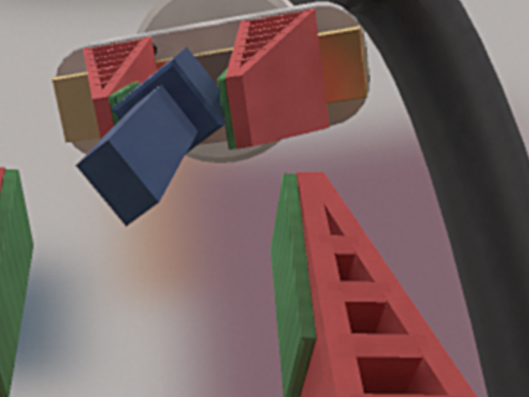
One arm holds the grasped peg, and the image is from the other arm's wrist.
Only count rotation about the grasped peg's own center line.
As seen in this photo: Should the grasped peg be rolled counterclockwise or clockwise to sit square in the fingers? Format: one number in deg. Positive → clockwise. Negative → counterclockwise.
28
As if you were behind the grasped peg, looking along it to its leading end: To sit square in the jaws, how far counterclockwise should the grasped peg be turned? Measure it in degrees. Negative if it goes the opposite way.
28
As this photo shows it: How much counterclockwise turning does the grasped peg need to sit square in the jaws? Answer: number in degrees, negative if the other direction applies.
-28
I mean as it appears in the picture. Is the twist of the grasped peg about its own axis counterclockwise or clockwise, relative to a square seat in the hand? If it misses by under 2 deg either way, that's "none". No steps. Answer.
Counterclockwise
